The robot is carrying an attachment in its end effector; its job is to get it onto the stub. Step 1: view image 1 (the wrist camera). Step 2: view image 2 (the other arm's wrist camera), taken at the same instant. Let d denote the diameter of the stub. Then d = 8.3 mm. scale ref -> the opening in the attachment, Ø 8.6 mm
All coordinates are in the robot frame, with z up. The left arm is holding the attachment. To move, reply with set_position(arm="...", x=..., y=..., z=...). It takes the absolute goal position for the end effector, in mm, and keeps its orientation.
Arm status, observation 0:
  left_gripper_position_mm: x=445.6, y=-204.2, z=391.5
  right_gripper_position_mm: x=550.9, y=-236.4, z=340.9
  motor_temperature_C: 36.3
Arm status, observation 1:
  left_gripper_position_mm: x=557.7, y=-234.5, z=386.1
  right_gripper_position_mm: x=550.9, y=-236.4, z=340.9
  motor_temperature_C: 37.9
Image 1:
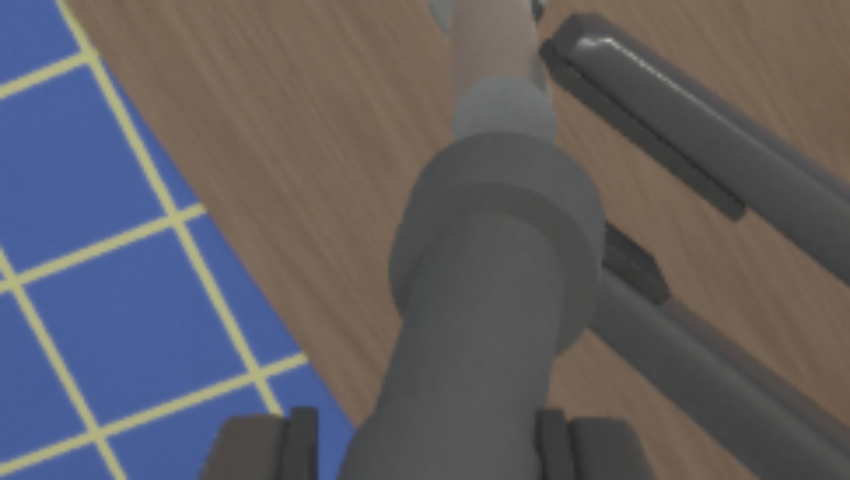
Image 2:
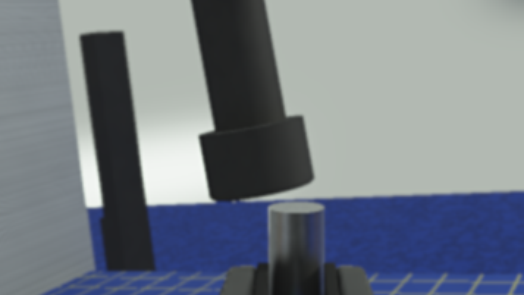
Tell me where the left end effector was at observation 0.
x=445.6, y=-204.2, z=391.5

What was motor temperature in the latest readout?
37.9 C

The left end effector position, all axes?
x=557.7, y=-234.5, z=386.1
